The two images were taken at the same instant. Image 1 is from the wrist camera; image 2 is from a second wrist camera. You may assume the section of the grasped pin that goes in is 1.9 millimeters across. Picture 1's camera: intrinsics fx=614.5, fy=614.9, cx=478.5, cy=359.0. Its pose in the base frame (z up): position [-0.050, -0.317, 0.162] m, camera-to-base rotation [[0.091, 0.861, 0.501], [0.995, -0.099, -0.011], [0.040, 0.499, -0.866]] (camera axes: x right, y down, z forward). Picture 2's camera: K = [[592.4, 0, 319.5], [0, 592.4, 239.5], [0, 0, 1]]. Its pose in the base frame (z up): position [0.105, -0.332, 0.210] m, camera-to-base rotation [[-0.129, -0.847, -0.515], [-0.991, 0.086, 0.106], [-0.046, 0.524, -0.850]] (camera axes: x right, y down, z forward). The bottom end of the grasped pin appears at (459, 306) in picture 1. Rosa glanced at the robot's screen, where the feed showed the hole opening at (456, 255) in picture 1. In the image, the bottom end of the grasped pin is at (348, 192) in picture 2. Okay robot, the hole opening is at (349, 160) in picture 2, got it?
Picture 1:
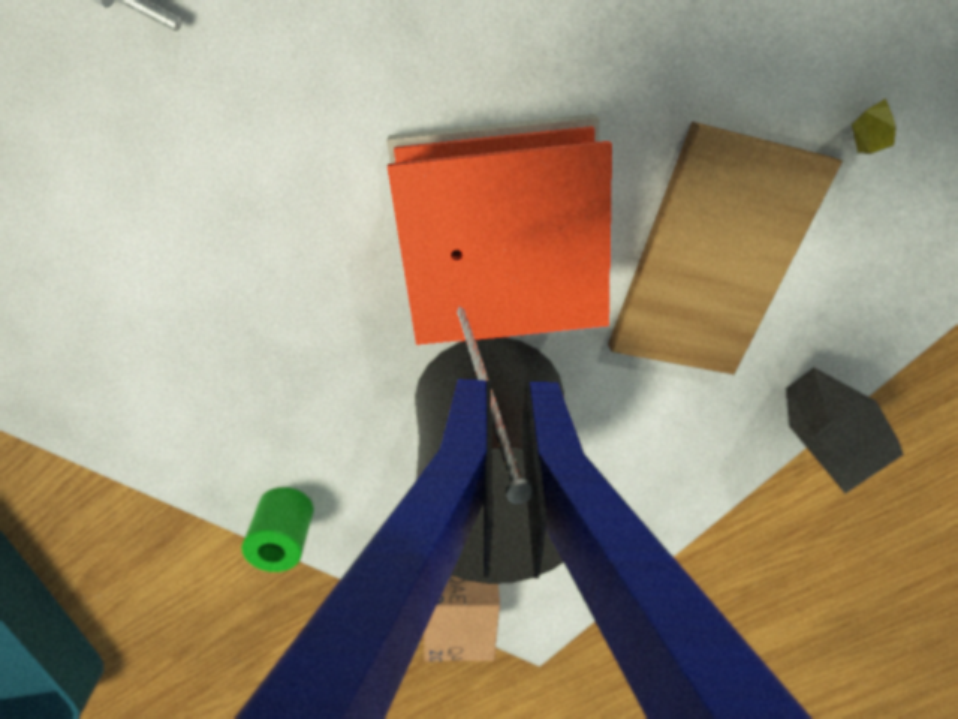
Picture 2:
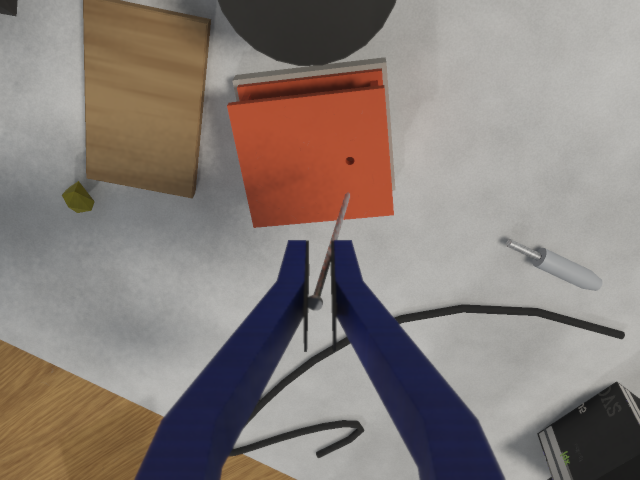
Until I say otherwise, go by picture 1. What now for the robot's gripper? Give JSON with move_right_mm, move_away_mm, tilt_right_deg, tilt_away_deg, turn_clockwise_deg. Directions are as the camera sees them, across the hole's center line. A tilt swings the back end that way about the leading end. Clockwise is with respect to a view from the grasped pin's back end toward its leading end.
{"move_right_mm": -0.3, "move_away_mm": -1.7, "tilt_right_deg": -7, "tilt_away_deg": -1, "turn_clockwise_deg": 0}
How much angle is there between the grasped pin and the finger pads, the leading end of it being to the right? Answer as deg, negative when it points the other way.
-10
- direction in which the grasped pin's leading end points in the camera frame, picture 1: [-0.17, -0.51, 0.84]
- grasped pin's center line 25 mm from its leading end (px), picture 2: (337, 227)
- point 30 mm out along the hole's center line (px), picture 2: (349, 196)
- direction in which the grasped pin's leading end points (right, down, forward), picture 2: [0.17, -0.50, 0.85]
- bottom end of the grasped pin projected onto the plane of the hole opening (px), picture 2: (348, 156)
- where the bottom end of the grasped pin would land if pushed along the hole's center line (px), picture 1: (458, 261)
